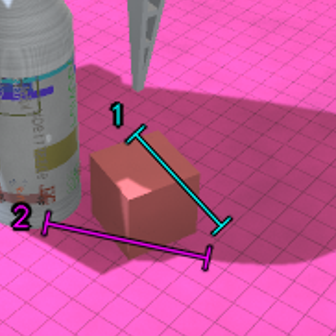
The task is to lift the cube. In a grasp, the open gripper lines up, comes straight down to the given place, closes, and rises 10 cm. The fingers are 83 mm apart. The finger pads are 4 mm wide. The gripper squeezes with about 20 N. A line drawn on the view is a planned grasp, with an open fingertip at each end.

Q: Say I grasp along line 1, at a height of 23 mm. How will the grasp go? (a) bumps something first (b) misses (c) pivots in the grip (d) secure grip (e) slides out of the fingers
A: d
